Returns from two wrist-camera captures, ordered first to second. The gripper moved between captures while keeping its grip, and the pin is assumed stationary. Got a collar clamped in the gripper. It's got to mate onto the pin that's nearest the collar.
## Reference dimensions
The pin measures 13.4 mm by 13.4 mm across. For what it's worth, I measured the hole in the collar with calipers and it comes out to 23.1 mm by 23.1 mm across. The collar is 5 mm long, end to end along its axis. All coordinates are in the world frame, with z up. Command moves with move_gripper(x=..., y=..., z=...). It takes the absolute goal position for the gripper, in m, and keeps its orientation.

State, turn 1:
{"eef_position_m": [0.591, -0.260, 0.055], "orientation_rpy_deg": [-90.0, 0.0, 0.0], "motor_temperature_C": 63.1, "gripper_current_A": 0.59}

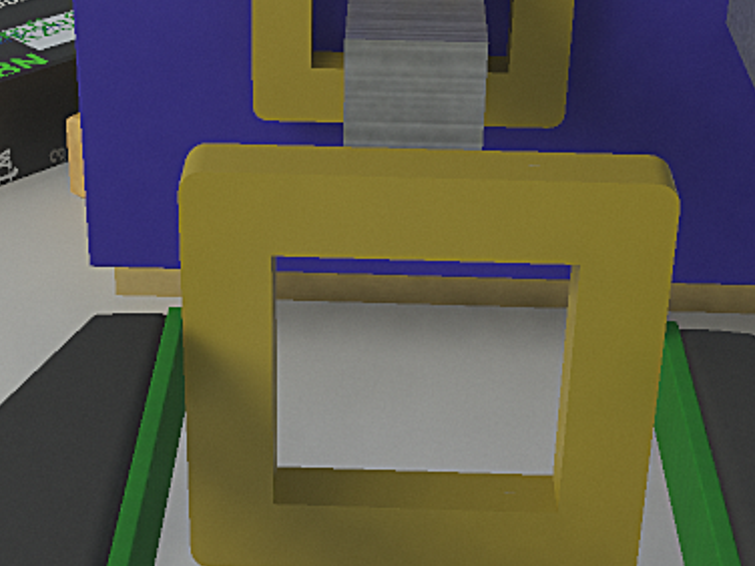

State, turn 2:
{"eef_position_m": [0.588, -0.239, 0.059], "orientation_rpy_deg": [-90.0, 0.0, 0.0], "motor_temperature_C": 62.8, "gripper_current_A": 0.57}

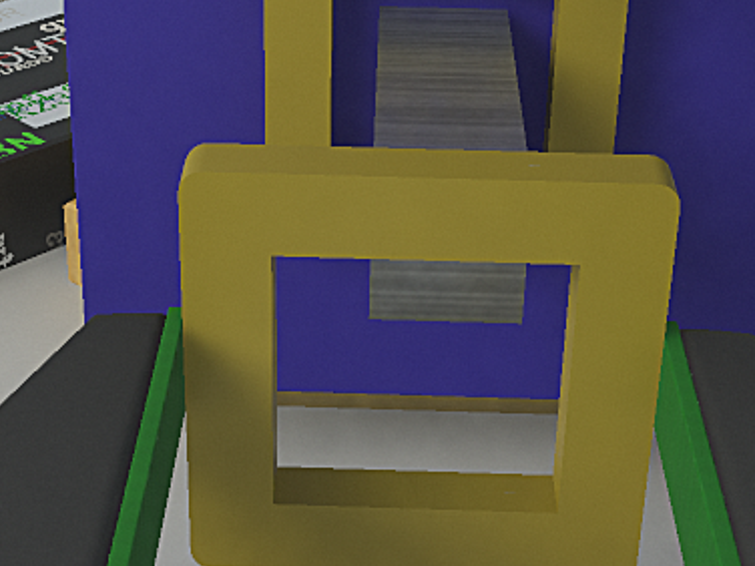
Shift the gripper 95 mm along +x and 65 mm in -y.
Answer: move_gripper(x=0.683, y=-0.304, z=0.059)
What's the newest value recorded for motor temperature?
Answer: 62.8 C
